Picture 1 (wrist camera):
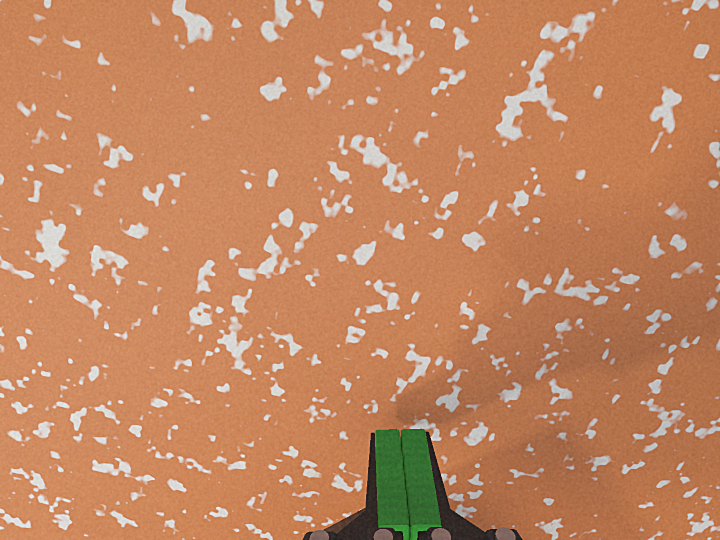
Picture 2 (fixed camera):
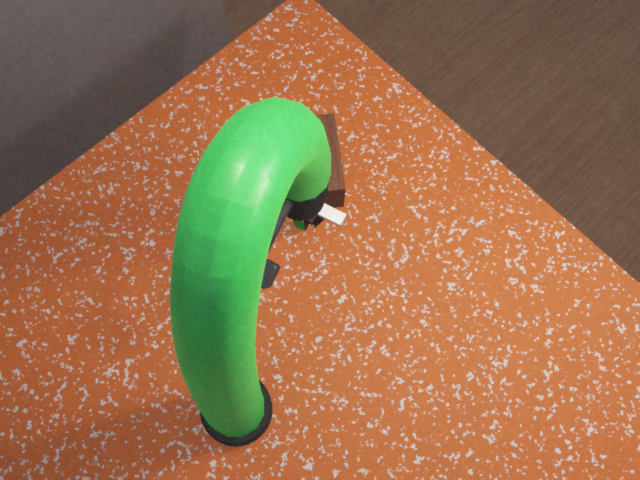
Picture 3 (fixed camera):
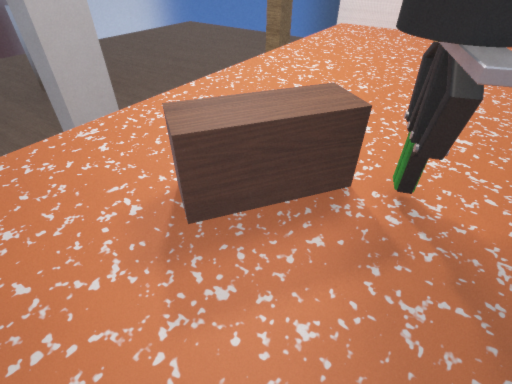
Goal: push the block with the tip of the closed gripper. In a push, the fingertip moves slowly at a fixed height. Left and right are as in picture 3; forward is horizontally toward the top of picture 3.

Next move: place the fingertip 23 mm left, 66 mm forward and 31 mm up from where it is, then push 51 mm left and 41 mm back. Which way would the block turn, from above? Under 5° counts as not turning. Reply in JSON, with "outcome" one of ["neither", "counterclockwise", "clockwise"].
{"outcome": "neither"}
